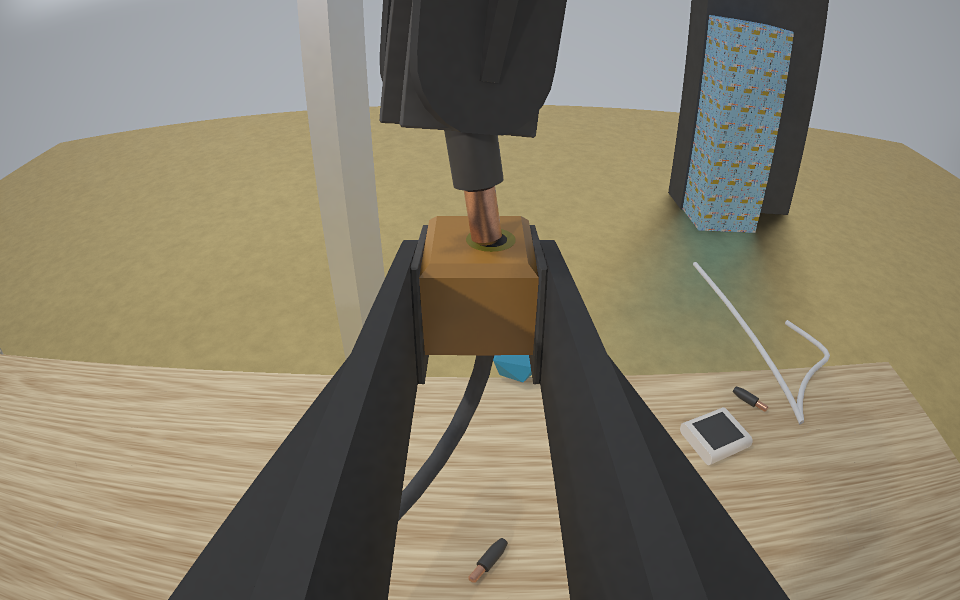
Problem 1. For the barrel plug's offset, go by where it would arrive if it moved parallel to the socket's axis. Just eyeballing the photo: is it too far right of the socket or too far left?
It's too far left.

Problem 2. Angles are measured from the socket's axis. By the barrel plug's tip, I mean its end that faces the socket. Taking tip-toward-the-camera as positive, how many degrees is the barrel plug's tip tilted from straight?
7 degrees

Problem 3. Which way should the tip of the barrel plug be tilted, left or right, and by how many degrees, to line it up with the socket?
Left, 8 degrees

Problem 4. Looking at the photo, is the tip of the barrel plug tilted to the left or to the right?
To the right.

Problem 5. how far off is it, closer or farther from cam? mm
closer, 1.6 mm
